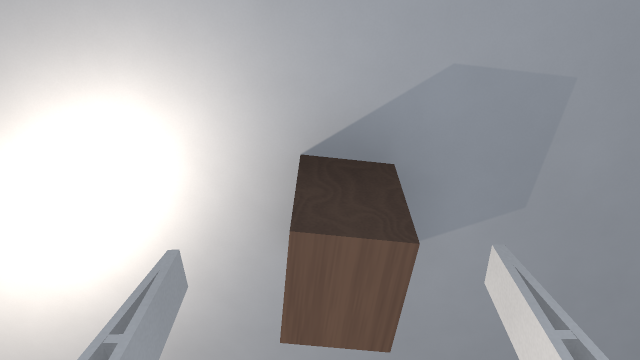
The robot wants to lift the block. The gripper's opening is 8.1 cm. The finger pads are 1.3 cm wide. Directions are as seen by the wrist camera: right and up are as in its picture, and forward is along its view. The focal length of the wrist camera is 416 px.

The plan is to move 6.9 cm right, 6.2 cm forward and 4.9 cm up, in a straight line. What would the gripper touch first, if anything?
Nothing

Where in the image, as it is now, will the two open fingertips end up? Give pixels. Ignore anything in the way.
[397, 120] and [594, 115]

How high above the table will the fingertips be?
2.8 cm

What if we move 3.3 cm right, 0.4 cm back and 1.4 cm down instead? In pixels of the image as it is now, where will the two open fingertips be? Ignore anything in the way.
[306, 327] and [625, 324]

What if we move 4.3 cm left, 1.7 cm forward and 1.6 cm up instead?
[63, 205] and [324, 200]

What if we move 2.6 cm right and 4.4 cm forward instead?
[292, 243] and [510, 240]

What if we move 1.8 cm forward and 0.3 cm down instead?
[202, 266] and [464, 262]

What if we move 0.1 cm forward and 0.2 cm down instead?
[185, 275] and [485, 271]

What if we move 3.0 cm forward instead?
[212, 249] and [451, 246]

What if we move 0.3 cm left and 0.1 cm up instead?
[171, 265] and [475, 261]
